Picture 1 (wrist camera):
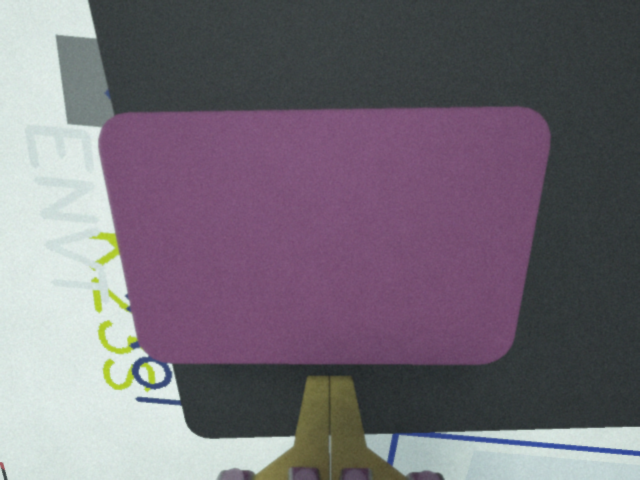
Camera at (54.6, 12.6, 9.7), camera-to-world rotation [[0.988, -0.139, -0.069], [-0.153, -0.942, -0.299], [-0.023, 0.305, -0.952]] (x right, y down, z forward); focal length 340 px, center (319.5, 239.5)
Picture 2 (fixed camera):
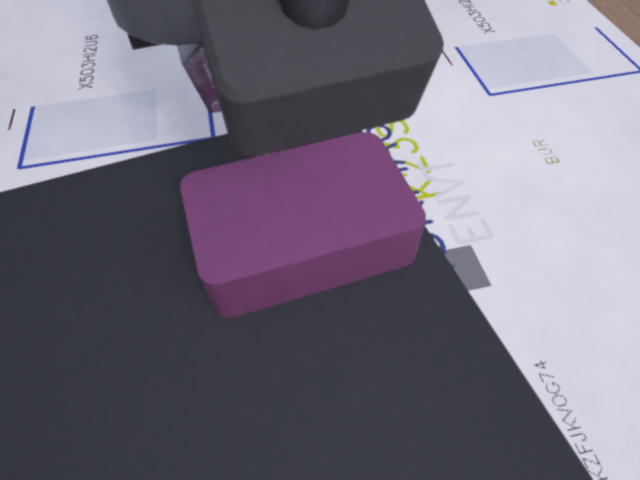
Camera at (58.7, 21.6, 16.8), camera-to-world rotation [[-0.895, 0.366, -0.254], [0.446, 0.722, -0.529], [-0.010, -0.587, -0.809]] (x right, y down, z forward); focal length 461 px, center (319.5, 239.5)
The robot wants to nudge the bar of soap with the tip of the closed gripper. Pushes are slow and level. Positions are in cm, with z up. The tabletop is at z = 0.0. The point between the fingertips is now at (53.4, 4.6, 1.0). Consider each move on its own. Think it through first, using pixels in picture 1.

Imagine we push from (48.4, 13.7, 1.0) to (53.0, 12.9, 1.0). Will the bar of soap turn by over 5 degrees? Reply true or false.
Center of mass: (322, 234)
Path: (70, 124) to (260, 126)
Looking along the push, its line passes 2.6 cm left of the center of mass.
Pushing on the left turns it clockwise.
Answer: true

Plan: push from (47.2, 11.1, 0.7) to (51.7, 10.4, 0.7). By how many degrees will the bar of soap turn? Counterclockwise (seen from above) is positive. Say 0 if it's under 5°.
Center of mass: (322, 234)
Path: (74, 229) to (238, 228)
The line of the push goes through the center of mass.
That leaves almost no lever to turn it.
Answer: 0

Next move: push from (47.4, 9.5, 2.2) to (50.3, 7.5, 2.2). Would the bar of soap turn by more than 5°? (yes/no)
Center of mass: (322, 234)
Path: (62, 304) to (194, 356)
Looking along the push, its line passes 4.2 cm right of the center of mass.
Pushing on the right turns it counterclockwise.
Answer: yes

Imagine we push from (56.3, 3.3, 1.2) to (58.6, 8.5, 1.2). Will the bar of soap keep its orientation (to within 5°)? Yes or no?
Center of mass: (322, 234)
Path: (426, 429) to (503, 267)
Looking along the push, its line passes 4.8 cm right of the center of mass.
Pushing on the right turns it counterclockwise.
Answer: No
